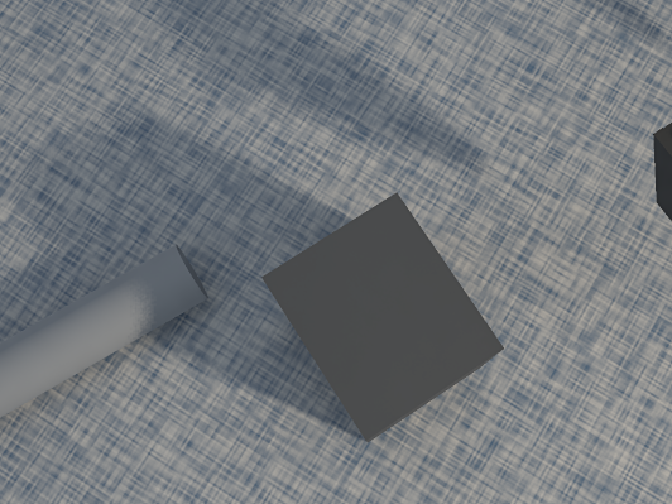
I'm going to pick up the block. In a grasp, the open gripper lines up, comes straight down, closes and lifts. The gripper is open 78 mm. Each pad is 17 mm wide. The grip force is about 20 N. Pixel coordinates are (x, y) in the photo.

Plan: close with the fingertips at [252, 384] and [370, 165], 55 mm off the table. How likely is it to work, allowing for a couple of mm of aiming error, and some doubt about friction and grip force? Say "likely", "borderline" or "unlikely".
unlikely
